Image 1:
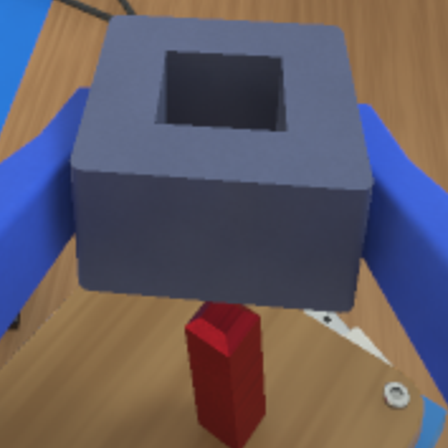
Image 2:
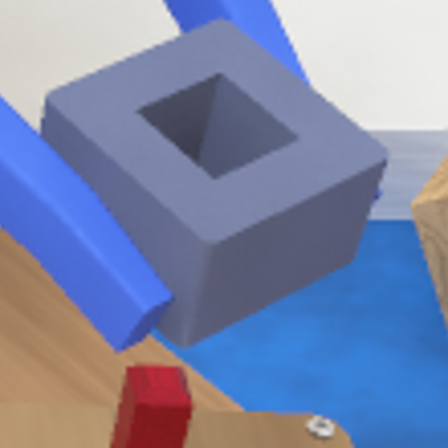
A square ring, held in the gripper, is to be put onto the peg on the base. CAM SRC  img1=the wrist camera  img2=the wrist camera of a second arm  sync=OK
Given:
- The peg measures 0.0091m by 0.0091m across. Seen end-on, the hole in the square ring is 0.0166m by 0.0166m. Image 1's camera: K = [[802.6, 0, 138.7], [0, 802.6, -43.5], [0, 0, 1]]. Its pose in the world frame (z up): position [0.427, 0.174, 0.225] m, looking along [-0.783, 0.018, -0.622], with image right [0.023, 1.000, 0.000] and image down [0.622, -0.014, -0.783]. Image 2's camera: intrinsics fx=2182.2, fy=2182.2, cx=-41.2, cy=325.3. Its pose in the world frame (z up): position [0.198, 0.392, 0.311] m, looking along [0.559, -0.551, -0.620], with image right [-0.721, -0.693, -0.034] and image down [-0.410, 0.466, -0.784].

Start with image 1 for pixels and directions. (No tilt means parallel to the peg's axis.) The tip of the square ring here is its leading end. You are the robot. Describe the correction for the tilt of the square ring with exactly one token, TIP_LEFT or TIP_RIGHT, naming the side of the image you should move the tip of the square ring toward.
TIP_RIGHT
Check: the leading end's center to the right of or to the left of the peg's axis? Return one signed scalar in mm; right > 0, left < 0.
1.0
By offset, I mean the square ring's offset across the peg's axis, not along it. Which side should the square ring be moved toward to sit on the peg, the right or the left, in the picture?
left
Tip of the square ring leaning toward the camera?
Yes
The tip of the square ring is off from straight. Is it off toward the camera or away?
toward
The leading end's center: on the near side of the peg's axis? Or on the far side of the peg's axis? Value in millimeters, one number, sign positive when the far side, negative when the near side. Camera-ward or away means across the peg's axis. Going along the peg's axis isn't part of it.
-0.2
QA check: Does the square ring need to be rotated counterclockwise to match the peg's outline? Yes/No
No
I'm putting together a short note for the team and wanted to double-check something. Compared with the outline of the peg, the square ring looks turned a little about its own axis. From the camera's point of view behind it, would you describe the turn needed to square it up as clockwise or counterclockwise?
Clockwise
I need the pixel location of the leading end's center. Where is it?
[217, 202]
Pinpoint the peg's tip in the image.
[221, 314]
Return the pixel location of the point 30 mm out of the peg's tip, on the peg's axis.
[209, 191]
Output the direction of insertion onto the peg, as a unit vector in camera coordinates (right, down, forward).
[0.12, 0.83, 0.54]
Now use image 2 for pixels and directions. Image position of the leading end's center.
[189, 231]
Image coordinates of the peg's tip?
[162, 375]
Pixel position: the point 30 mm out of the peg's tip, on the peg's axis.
[198, 216]
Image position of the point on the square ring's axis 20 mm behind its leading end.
[216, 127]
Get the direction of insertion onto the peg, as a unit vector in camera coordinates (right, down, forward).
[-0.12, 0.79, 0.61]
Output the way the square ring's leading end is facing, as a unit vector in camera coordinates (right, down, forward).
[-0.11, 0.69, 0.71]
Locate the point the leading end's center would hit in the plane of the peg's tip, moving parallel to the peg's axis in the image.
[157, 377]
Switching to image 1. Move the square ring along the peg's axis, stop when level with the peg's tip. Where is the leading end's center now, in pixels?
[227, 314]
